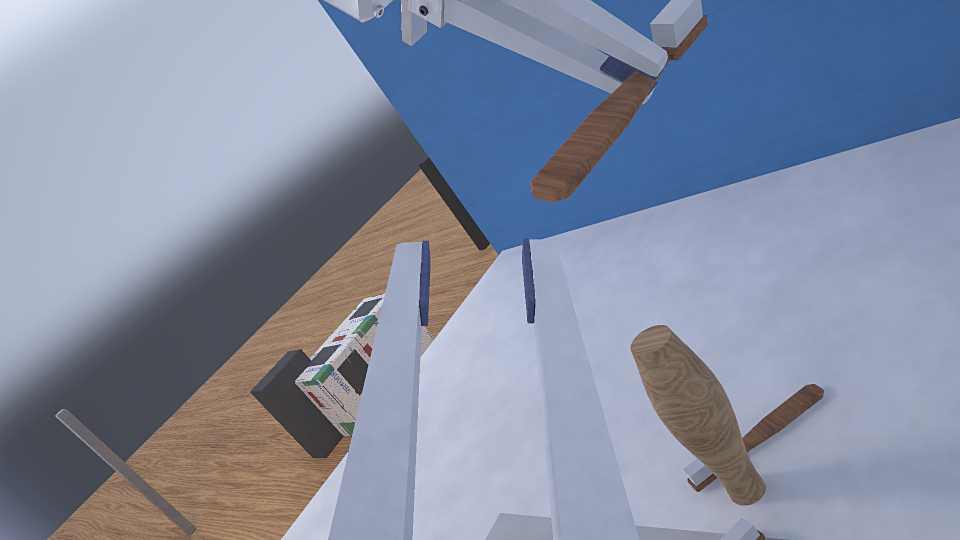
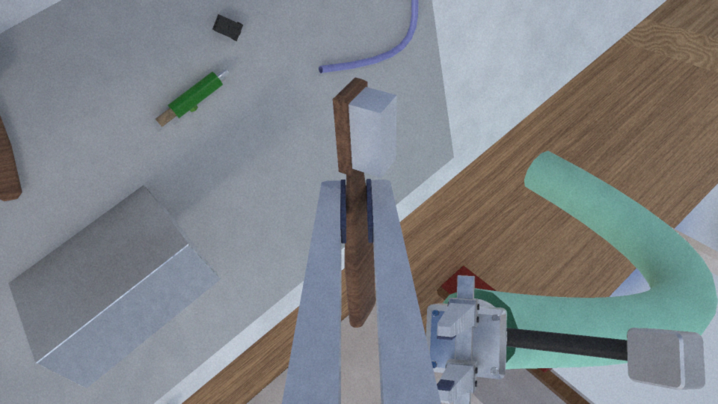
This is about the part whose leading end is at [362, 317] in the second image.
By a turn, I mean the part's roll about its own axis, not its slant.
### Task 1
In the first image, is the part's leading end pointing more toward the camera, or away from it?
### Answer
toward

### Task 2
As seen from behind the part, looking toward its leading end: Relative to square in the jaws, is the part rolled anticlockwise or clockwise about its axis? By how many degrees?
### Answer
clockwise, 30°

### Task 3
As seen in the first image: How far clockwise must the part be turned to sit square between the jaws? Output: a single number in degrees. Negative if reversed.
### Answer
+30
